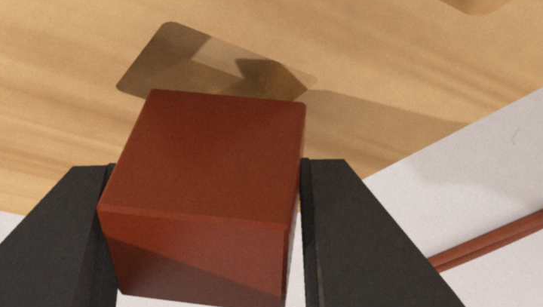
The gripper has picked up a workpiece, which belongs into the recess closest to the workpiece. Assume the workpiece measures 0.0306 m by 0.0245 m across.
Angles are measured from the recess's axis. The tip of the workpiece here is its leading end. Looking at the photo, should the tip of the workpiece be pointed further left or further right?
It should be pointed further left.
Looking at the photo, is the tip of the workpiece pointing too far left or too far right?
It's pointing too far right.
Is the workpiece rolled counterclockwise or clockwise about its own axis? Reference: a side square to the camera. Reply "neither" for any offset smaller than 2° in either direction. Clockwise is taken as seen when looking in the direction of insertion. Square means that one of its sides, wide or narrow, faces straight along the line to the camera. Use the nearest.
counterclockwise
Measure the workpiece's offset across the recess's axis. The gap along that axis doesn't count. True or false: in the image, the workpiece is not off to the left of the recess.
True
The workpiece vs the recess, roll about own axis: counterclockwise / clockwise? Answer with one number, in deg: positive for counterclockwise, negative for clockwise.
33
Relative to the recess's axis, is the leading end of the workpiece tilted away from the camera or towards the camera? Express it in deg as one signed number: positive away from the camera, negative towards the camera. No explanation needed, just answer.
20
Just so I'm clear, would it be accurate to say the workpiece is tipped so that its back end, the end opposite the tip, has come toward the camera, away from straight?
Yes
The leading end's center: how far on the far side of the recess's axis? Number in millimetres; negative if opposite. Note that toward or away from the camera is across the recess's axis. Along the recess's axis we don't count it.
9
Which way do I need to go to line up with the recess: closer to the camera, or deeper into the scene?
Closer to the camera.
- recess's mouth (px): (215, 84)
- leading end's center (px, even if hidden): (229, 140)
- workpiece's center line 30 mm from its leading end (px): (197, 257)
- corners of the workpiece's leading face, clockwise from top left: (154, 89), (303, 102), (297, 186), (166, 172)
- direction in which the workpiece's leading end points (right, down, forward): [0.14, -0.67, 0.73]
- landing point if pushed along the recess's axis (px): (231, 110)
